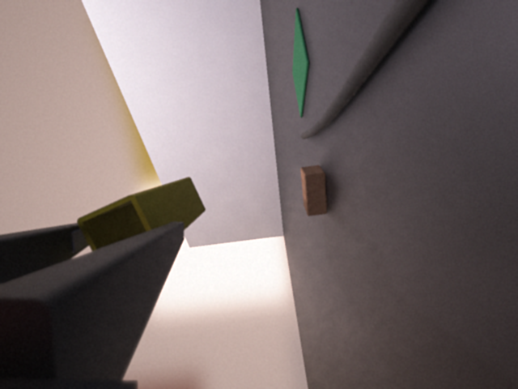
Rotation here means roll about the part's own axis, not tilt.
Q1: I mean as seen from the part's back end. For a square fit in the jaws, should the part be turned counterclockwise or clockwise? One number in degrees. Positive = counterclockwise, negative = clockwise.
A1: -24
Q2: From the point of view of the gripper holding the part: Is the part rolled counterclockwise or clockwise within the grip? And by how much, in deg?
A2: 24° counterclockwise
